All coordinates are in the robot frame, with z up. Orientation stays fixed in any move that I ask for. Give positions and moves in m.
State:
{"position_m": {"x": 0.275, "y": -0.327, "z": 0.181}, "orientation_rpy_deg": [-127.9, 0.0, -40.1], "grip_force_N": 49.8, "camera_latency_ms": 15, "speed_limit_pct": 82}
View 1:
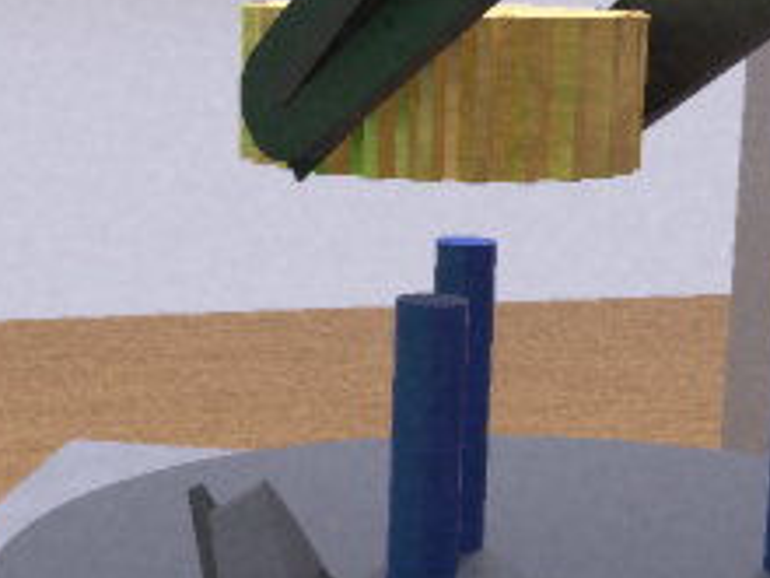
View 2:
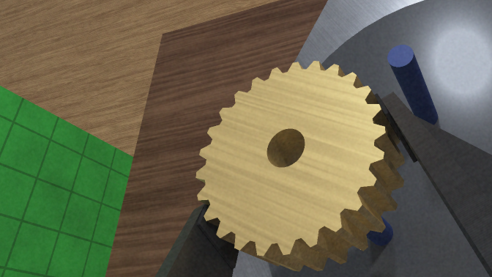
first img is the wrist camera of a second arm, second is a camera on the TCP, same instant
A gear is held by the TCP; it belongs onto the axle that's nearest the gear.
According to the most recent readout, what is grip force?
49.8 N
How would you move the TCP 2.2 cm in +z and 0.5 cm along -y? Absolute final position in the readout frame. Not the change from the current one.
{"x": 0.275, "y": -0.332, "z": 0.203}
